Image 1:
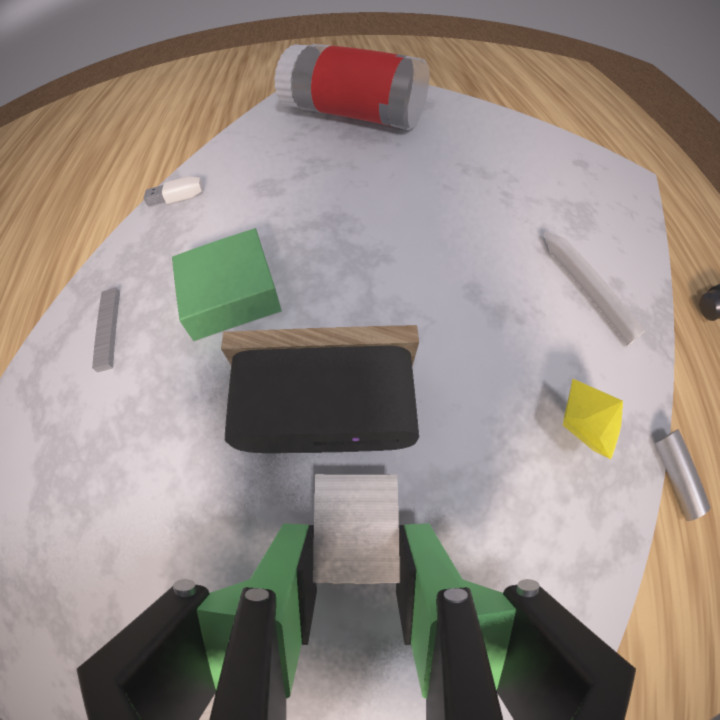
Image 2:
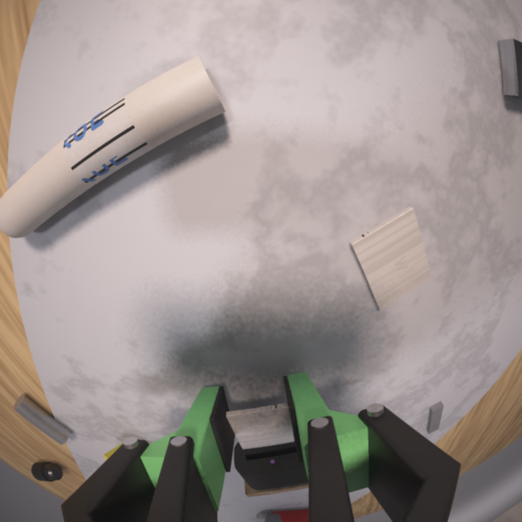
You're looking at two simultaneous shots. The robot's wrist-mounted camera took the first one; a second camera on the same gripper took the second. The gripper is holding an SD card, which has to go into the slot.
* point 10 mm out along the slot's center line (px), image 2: (268, 445)
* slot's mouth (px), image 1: (355, 442)
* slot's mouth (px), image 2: (271, 453)
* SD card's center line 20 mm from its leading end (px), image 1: (356, 542)
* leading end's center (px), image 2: (268, 444)
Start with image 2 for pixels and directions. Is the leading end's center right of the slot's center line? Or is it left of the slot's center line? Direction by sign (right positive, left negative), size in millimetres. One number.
0.4
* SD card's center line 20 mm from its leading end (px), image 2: (261, 424)
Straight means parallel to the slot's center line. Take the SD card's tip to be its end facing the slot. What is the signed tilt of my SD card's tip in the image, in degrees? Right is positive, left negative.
-2°
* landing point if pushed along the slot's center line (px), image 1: (355, 443)
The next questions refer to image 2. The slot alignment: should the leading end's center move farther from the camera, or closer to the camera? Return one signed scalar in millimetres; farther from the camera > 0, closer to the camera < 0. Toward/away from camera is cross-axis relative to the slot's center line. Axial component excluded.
-0.8
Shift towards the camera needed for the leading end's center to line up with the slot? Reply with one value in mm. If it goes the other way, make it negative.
0.8
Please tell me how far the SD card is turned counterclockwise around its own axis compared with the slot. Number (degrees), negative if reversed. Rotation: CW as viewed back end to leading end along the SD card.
0
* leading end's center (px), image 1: (356, 474)
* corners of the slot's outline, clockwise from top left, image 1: (312, 442), (399, 439), (397, 442), (313, 445)
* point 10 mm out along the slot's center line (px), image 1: (356, 475)
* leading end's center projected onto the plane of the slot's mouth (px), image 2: (271, 451)
